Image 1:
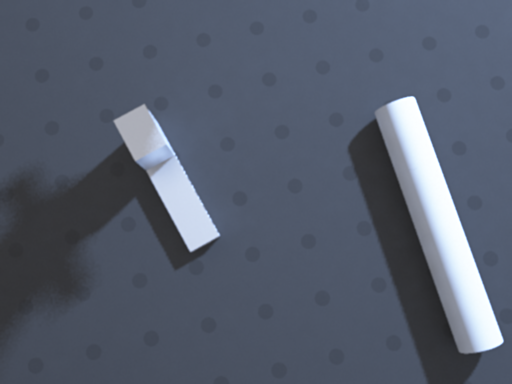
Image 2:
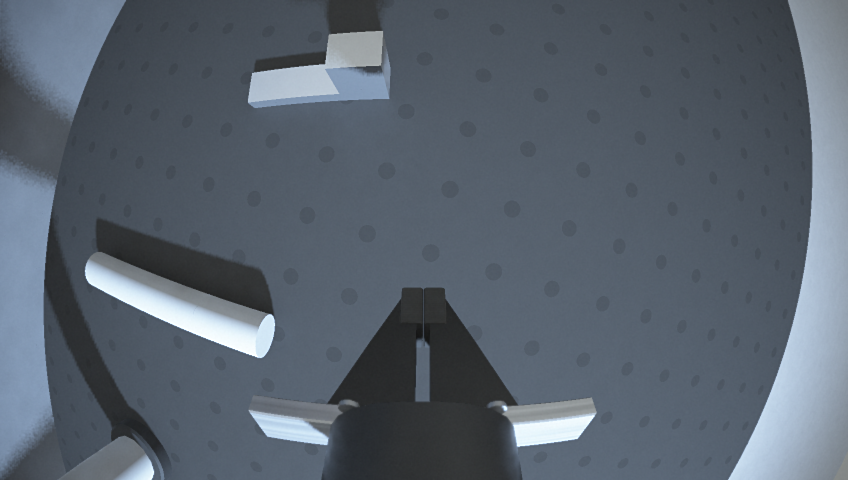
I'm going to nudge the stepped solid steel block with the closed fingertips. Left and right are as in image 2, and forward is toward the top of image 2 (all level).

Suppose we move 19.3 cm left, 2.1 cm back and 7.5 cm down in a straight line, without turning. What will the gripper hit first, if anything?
Nothing
